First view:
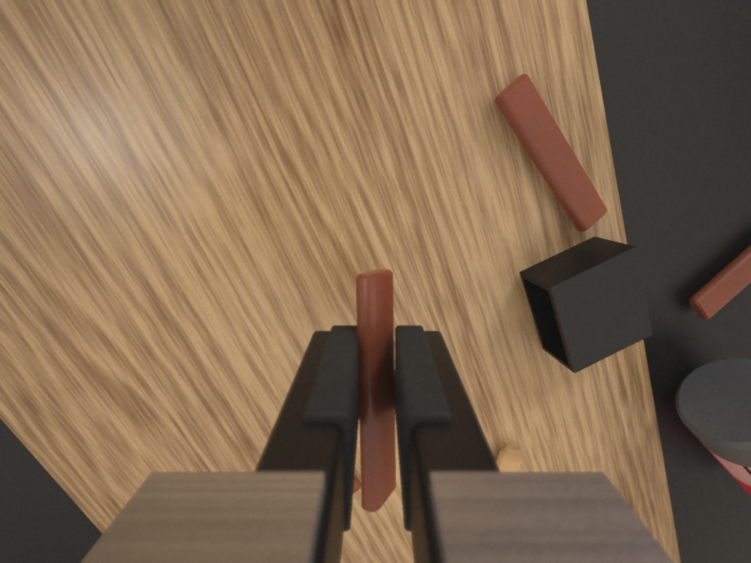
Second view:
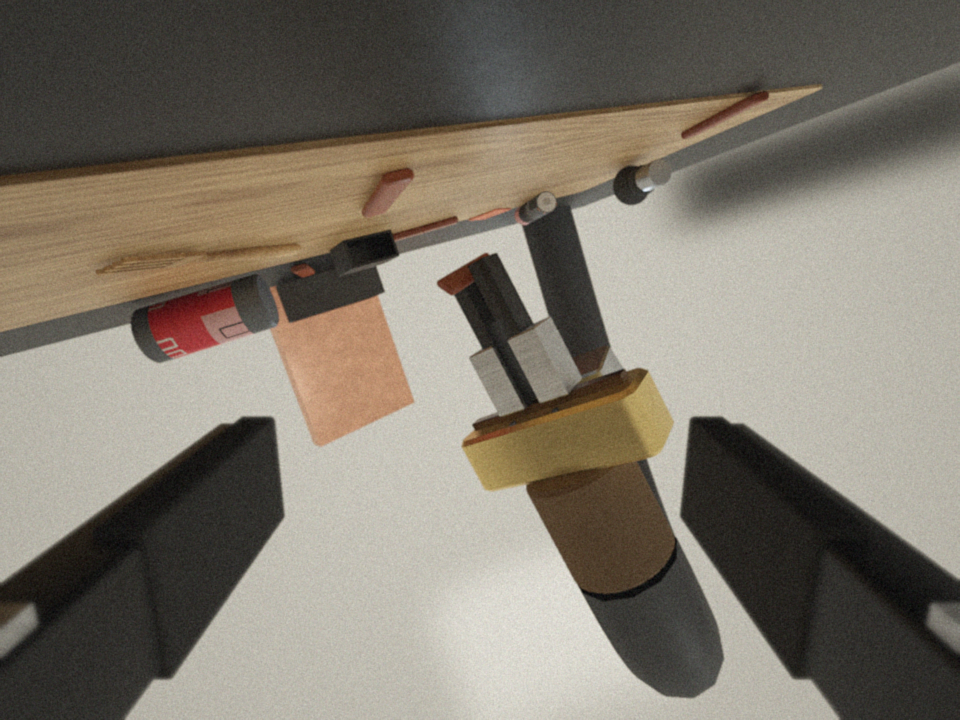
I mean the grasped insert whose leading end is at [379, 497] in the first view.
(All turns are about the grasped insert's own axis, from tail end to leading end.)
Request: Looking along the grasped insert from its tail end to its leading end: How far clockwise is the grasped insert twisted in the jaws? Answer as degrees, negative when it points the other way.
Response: 29
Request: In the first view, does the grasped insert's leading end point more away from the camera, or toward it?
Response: Away
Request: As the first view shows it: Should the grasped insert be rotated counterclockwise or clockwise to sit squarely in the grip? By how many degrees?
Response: Counterclockwise, 29°
